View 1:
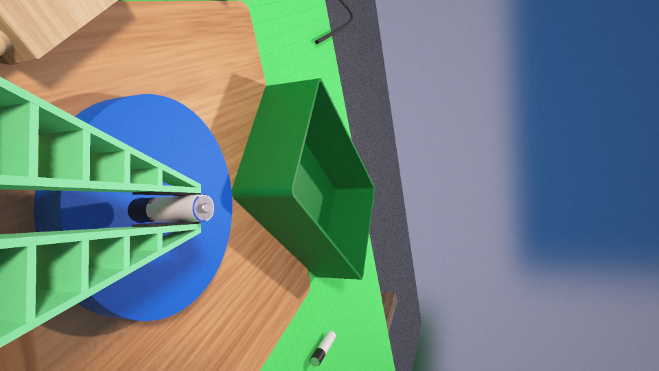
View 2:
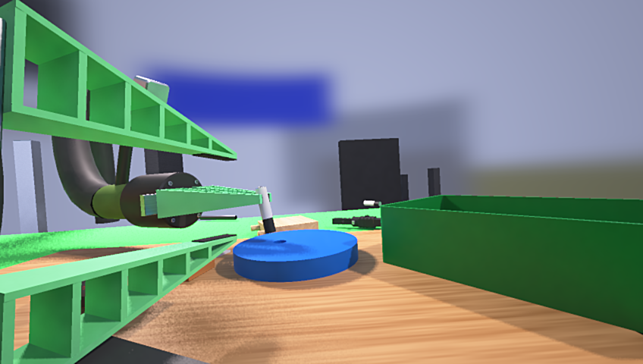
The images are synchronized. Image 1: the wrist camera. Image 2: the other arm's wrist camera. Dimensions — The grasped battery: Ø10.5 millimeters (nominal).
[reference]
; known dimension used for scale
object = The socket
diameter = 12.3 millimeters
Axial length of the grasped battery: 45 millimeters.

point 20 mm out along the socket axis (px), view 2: (278, 220)
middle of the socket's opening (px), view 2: (279, 241)
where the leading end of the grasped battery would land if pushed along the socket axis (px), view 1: (124, 210)
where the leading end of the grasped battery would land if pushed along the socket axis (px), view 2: (271, 241)
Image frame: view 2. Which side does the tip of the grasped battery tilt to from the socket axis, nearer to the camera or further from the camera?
nearer
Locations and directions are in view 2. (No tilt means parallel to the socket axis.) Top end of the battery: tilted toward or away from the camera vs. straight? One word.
away
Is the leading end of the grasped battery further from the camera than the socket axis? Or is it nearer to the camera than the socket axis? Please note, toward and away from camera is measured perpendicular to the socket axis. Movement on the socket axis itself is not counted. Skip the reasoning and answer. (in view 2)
further
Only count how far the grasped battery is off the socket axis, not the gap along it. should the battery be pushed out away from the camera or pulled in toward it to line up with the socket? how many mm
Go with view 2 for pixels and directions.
pulled in toward the camera, 5.4 mm
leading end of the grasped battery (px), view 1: (138, 210)
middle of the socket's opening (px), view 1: (141, 210)
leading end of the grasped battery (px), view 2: (270, 232)
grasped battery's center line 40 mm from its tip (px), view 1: (197, 208)
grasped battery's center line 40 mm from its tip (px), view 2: (261, 191)
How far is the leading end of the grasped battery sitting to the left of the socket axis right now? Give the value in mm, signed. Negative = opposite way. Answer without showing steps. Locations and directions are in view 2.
+8.0
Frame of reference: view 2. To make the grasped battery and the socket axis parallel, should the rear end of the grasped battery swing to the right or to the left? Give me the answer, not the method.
right
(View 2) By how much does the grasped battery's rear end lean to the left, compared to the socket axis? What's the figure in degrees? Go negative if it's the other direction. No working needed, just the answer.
+9
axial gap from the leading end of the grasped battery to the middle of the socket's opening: 8.1 mm
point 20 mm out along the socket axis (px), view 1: (175, 209)
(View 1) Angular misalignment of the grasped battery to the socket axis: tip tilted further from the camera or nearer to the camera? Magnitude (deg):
further, 12°
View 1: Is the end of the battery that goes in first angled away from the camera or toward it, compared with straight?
away
